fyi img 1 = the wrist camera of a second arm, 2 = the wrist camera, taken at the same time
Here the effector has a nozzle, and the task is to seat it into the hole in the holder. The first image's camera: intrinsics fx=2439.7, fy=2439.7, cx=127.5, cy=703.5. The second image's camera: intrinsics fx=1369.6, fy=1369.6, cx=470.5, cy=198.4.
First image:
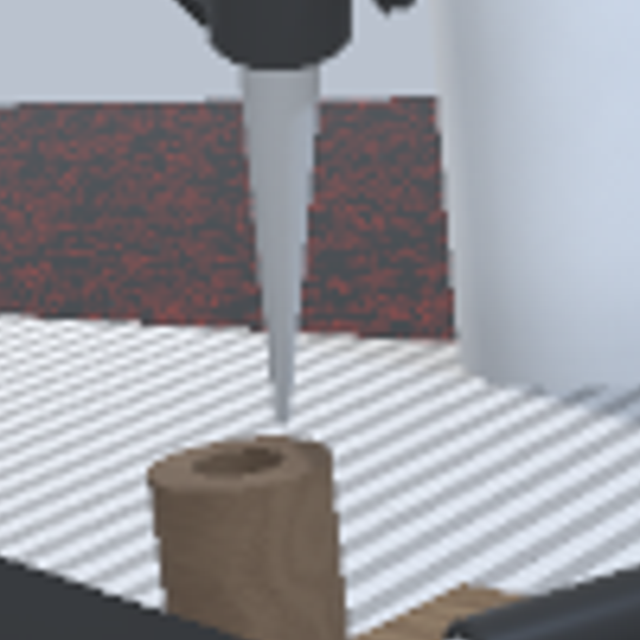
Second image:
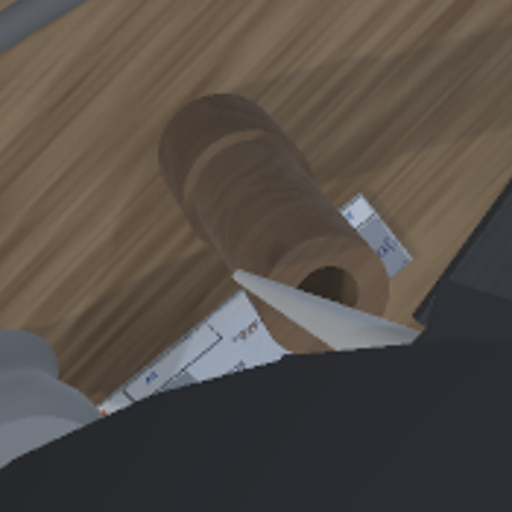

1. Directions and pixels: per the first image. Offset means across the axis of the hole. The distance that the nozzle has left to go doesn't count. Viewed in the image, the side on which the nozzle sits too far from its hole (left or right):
Right
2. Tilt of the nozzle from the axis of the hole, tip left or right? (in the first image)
left
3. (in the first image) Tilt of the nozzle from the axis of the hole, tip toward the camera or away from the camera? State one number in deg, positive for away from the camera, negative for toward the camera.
+18
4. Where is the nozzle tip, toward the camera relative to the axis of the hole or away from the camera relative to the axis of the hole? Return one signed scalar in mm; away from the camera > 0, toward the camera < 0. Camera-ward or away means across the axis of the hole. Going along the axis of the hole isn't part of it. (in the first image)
+15
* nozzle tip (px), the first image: (282, 420)
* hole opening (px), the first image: (239, 462)
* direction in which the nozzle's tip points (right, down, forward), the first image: [0.04, 0.78, 0.63]
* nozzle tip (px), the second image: (238, 275)
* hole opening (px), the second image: (326, 297)
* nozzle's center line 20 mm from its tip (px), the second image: (311, 312)
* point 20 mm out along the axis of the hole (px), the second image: (366, 351)
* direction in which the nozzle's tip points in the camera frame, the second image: [-0.65, -0.23, 0.72]
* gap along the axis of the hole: 0 mm
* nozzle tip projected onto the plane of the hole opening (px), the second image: (237, 274)
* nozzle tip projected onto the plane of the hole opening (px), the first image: (282, 424)
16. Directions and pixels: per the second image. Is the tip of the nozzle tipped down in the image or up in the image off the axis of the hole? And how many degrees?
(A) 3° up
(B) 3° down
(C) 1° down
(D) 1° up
B
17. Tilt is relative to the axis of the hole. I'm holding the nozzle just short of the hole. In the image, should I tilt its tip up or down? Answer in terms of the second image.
Up
